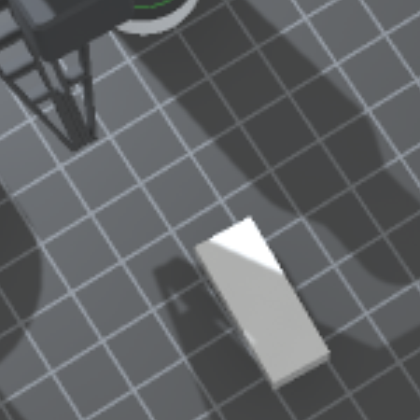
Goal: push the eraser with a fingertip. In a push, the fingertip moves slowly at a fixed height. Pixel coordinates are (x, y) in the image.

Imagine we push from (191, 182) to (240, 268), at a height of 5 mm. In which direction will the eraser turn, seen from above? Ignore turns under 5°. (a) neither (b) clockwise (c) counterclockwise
a
